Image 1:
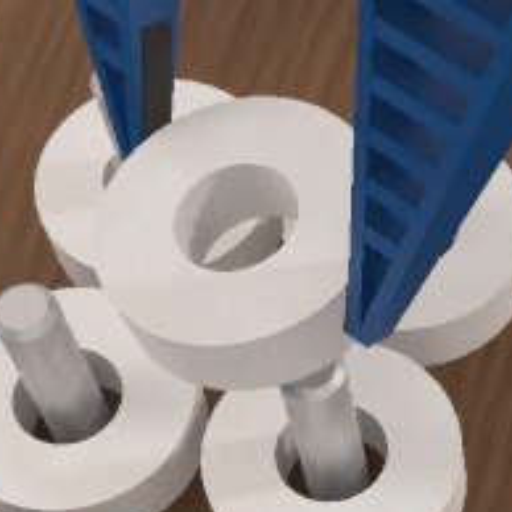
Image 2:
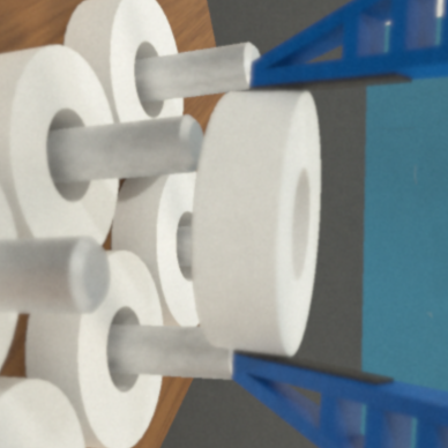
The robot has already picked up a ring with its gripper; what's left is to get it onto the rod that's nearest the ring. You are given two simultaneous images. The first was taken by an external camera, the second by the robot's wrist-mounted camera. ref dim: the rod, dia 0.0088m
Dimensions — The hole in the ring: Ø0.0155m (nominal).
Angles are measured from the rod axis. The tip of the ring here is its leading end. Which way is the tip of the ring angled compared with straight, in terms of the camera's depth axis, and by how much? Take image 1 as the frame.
Toward the camera, 2°
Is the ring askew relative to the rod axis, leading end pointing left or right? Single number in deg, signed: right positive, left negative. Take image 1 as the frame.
7
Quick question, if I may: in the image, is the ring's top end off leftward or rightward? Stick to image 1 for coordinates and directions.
It is off 7° leftward.
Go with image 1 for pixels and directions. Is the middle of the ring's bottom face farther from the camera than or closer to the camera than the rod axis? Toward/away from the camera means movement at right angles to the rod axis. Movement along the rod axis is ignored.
farther
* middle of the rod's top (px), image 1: [310, 366]
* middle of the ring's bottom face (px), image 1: [260, 267]
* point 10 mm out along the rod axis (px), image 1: [298, 322]
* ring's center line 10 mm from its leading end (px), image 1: [236, 218]
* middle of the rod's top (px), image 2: [196, 143]
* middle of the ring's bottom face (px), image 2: [226, 219]
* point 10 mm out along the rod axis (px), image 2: [262, 136]
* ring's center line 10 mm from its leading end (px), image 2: [298, 223]
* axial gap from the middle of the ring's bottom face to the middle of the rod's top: 5.5 mm
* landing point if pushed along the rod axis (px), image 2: [190, 220]
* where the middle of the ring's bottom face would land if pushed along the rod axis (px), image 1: [267, 293]
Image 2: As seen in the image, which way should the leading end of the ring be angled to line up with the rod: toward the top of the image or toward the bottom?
bottom
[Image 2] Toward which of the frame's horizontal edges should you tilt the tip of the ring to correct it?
Toward the bottom edge
